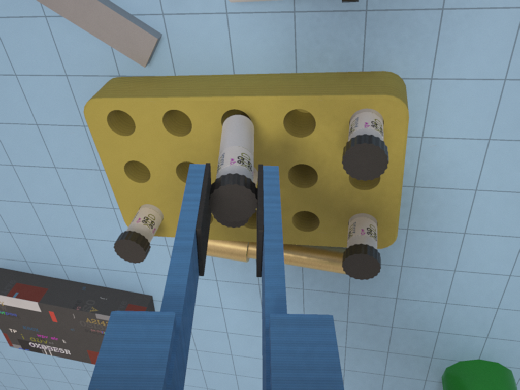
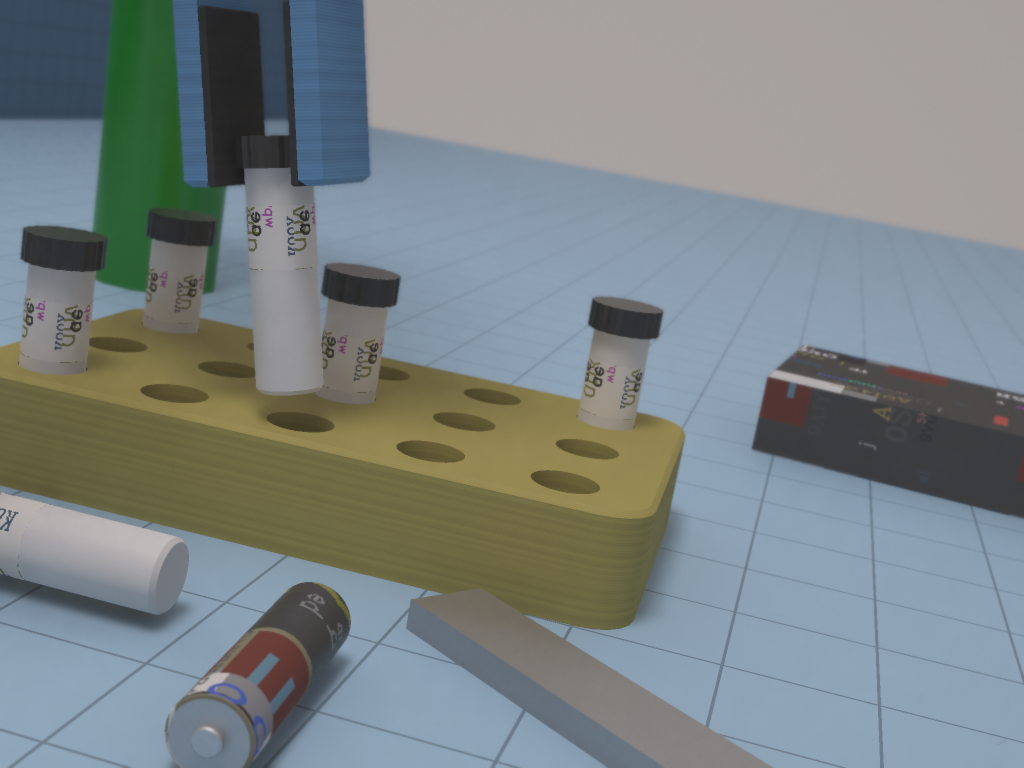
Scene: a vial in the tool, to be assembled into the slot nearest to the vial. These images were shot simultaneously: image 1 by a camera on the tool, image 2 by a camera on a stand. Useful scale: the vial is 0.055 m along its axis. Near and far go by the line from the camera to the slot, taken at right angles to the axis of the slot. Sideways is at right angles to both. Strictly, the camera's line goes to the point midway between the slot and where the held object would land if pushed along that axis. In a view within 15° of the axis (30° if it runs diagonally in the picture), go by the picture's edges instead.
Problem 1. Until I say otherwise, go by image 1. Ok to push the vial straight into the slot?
No. Swing the vial's tail end 10 deg to the left and 5 deg away from the viewer, pivoting on its leading end. Move the vial 1.6 mm to the left and 2.9 mm away from the viewer. Then slide it straight in.
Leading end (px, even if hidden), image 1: (238, 127)
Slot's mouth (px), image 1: (236, 123)
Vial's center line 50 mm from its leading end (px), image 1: (233, 194)
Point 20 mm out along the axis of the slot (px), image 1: (226, 145)
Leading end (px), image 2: (290, 389)
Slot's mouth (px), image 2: (300, 421)
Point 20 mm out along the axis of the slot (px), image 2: (312, 335)
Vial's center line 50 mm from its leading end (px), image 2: (278, 160)
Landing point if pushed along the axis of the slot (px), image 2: (285, 420)
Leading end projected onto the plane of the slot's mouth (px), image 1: (241, 120)
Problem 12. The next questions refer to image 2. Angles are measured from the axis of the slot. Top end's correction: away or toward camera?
toward
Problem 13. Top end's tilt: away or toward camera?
away
